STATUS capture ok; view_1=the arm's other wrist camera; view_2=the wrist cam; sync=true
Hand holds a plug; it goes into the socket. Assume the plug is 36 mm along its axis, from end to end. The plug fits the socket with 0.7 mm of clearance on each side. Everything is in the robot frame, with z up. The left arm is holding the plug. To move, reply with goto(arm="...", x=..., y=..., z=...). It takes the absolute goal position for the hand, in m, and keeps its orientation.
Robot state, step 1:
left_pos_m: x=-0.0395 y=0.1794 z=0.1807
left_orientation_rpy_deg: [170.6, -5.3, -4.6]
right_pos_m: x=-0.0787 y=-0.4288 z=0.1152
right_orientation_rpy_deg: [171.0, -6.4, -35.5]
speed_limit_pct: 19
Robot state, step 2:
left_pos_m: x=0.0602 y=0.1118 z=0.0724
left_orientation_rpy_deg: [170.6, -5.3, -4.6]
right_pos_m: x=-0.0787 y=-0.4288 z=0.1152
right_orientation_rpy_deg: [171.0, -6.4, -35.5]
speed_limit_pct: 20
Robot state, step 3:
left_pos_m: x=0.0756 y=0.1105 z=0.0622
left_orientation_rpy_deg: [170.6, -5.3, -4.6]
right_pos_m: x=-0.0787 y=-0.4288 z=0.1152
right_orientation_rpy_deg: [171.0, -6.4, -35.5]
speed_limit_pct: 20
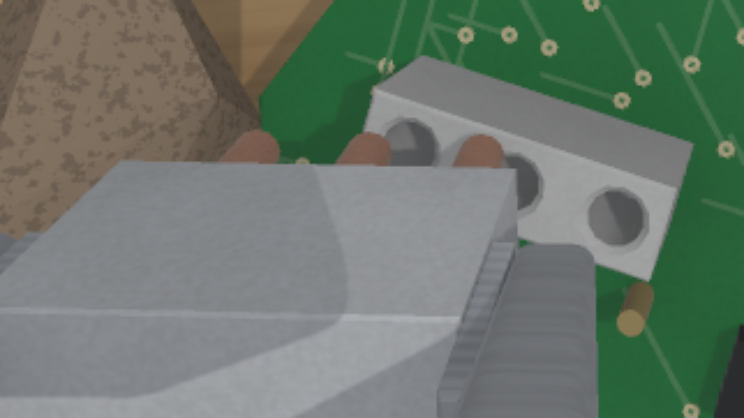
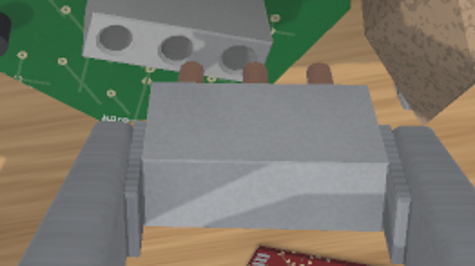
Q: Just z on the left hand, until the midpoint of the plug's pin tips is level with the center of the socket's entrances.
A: goto(arm="left", x=0.0756, y=0.1105, z=0.0594)

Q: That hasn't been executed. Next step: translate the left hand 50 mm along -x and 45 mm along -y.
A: goto(arm="left", x=0.0256, y=0.0655, z=0.0622)
